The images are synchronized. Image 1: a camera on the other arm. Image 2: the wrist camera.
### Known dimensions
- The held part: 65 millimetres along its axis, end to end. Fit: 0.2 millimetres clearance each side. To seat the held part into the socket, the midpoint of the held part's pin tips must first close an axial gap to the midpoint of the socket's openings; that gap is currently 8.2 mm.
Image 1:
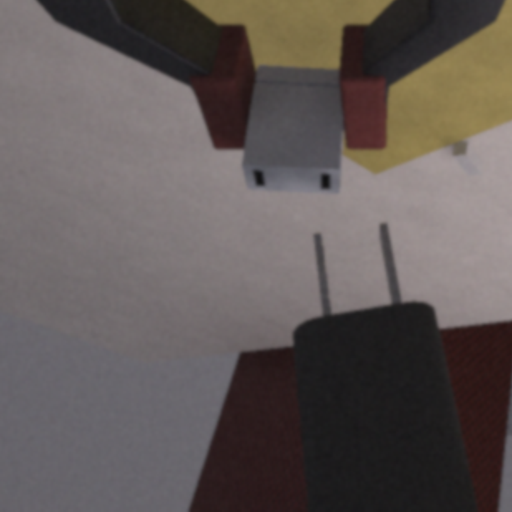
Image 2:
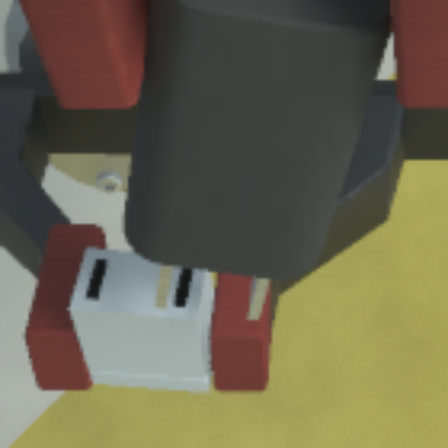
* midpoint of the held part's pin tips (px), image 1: (350,234)
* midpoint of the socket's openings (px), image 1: (292,180)
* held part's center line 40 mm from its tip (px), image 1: (384,458)
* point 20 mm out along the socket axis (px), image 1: (281,280)
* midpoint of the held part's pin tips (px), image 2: (209,295)
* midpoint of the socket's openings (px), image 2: (140,282)
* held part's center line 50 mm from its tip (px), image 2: (262,57)
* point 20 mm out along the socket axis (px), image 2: (122,206)
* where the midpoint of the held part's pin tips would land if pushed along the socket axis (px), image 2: (213,324)
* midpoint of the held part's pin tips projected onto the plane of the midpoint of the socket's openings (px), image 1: (353,196)
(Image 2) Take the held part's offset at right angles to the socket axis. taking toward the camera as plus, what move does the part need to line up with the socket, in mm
-9.6 mm
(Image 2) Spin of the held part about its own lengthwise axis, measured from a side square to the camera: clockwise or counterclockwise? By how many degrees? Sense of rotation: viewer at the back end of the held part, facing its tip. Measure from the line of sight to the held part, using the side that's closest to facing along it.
counterclockwise, 4°
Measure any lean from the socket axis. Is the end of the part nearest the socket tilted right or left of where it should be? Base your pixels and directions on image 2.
left
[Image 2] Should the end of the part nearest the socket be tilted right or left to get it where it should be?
right
